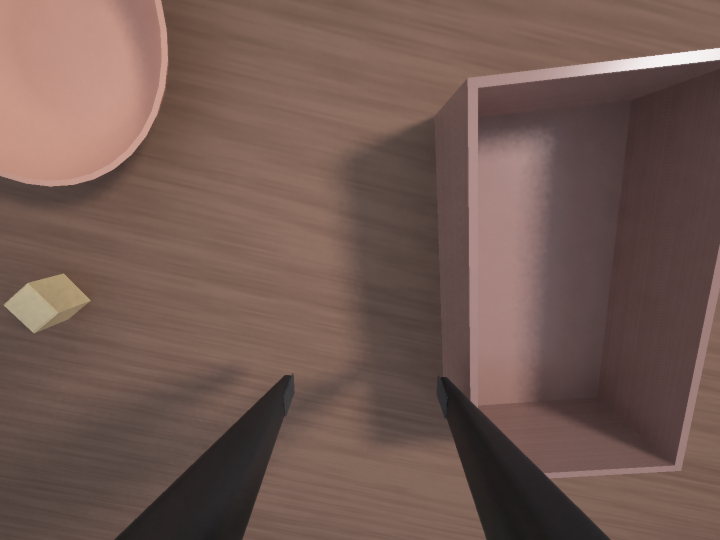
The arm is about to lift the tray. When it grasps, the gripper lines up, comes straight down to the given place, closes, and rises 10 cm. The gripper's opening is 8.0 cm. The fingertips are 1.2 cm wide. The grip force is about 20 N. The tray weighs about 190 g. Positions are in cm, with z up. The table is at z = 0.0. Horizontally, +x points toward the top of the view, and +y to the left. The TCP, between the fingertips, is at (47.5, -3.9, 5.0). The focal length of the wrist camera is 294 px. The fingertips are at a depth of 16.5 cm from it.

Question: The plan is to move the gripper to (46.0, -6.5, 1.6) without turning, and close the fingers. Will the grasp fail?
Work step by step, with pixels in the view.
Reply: Open fingertips: (345, 371) and (462, 372)
Their height above the table: 1.6 cm
Way in: clear.
The fingers overlap it by 4.4 cm from their tips.
Width at the pads: 0.4 cm
Once gripped, the pads press on it head-on.
Weight: about 190 g
Center of mass: (544, 282), 8.2 cm horizontally from the middle of where it's gripped
The pads can hold that.
Answer: No
